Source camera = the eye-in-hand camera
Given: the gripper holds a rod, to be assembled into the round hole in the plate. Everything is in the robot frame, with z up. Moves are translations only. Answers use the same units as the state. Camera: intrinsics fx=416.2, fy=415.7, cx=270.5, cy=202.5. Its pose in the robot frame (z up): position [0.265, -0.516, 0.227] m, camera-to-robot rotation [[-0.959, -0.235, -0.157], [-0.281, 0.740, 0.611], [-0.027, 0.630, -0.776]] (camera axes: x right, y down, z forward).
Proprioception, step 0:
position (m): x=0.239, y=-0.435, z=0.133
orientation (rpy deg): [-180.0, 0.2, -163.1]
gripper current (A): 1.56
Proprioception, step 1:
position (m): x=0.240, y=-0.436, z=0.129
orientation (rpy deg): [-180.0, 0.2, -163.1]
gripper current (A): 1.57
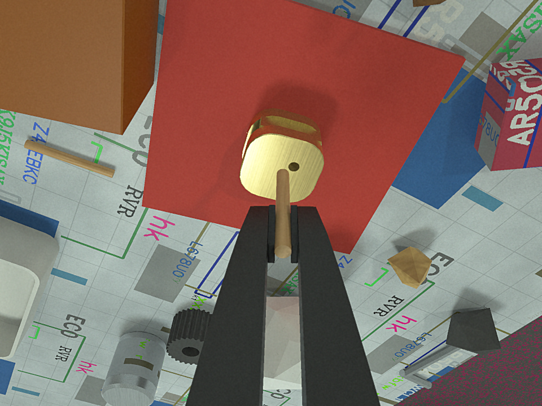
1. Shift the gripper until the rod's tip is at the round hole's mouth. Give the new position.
x=0.230, y=-0.421, z=0.098

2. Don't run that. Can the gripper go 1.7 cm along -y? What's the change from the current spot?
x=0.000, y=-0.017, z=0.000
